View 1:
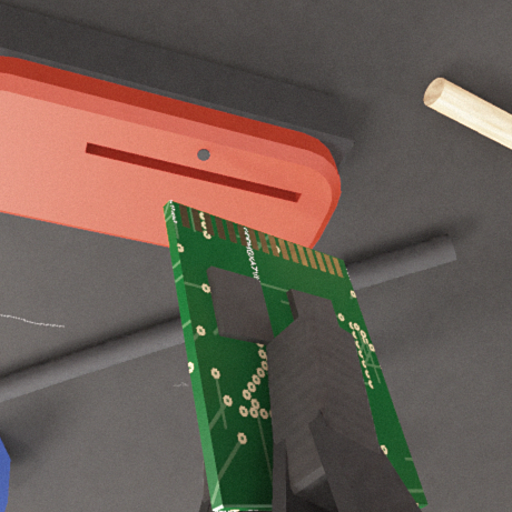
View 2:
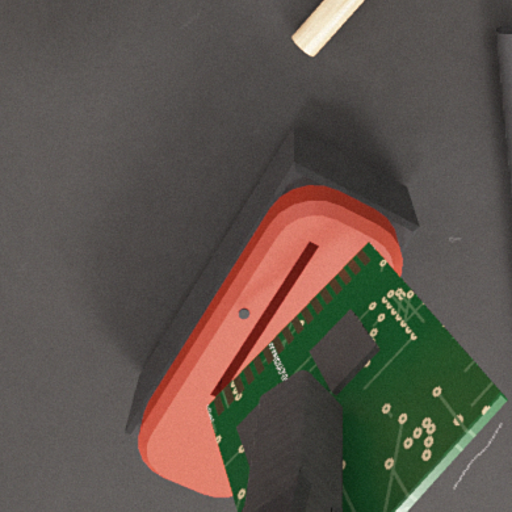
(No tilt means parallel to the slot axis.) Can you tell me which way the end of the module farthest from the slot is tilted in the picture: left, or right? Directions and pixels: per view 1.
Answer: Right
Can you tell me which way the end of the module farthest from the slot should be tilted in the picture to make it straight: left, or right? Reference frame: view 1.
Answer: Left
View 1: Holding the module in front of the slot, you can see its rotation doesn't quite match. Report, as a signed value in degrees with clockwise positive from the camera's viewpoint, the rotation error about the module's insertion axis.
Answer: +20 degrees
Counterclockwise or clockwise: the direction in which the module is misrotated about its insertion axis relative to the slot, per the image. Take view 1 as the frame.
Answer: clockwise
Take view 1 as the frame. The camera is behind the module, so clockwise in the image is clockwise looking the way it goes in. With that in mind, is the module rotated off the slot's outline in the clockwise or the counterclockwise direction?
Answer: It's rotated off in the clockwise direction.
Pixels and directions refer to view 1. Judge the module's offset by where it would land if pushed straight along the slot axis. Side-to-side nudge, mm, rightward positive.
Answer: -9.1 mm
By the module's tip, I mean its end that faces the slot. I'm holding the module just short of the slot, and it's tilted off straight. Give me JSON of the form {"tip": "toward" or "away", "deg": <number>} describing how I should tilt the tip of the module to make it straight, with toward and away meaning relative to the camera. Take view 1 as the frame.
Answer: {"tip": "away", "deg": 16}
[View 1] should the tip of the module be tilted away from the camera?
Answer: yes
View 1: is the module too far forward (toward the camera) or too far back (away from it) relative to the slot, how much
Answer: too far back, 3.5 mm
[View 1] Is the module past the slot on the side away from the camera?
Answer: Yes
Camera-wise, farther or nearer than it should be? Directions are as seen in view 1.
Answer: Farther
